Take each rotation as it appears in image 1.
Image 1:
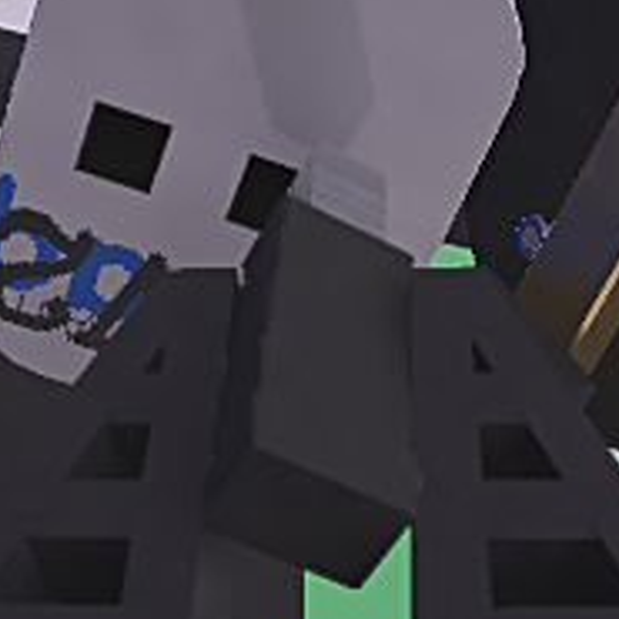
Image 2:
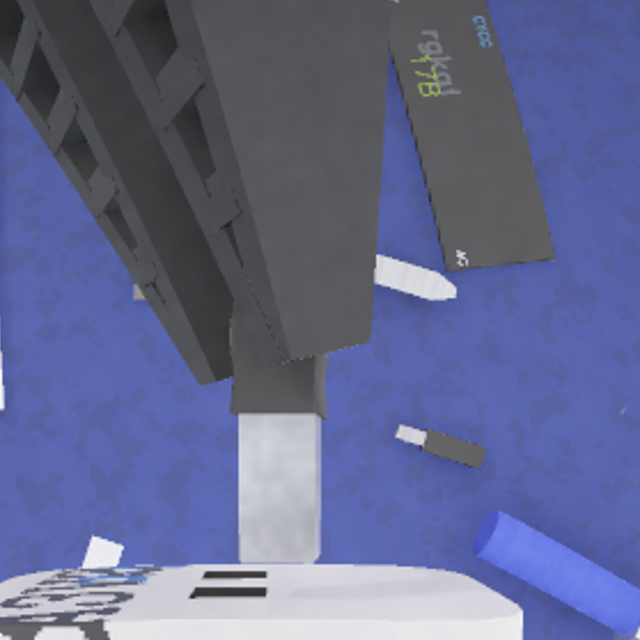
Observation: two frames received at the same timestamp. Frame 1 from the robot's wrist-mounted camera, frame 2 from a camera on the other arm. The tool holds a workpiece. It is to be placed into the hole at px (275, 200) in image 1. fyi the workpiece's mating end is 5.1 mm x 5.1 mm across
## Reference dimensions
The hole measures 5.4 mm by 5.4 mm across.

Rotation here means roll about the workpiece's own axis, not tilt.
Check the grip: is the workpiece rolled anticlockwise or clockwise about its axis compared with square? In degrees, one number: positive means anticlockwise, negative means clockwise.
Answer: -29

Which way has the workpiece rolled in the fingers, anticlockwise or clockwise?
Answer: clockwise
